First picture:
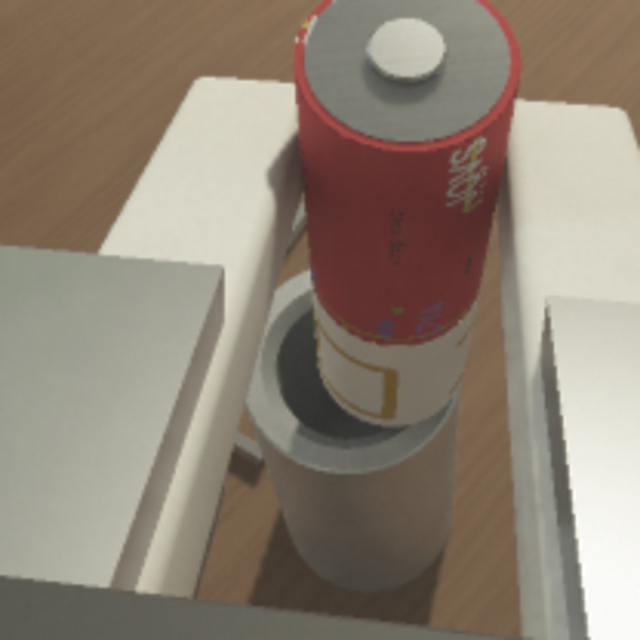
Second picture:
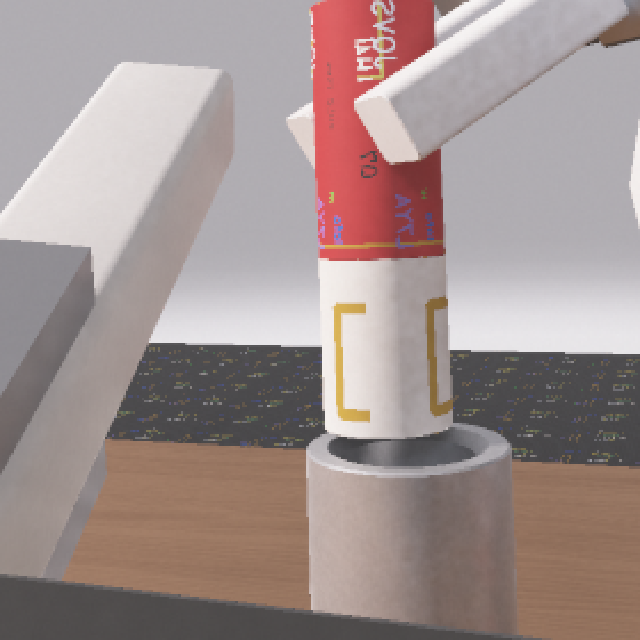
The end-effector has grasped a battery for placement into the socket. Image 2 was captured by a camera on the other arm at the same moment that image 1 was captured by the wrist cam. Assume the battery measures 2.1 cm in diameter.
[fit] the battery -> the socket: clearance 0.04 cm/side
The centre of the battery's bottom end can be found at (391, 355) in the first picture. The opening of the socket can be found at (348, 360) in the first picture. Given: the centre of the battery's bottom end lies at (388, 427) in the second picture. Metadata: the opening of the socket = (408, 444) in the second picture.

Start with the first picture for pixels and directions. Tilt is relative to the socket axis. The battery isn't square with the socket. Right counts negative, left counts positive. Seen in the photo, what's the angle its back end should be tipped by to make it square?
2°

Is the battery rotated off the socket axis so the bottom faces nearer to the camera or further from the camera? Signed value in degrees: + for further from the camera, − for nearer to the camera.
+1

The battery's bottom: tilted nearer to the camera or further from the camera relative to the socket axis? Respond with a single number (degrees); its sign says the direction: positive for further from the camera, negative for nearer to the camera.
+1

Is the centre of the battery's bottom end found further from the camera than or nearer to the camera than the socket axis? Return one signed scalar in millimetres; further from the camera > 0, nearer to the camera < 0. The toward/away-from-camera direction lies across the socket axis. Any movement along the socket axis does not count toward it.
0
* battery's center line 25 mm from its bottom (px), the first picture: (395, 276)
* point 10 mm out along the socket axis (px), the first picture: (344, 331)
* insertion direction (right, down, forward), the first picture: [0.08, 0.59, 0.80]
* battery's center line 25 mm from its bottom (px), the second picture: (382, 272)
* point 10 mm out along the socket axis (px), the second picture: (406, 380)
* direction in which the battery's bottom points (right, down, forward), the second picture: [0.04, 0.99, -0.10]
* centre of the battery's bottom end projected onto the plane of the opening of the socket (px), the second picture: (389, 436)
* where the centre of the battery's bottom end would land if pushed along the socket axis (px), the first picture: (391, 359)

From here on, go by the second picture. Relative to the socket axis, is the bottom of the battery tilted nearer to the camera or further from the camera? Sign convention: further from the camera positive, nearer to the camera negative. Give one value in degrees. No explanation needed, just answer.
-3

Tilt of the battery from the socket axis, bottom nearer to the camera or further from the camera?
nearer

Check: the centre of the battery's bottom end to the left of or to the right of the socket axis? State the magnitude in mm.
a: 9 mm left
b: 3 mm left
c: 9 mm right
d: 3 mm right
b
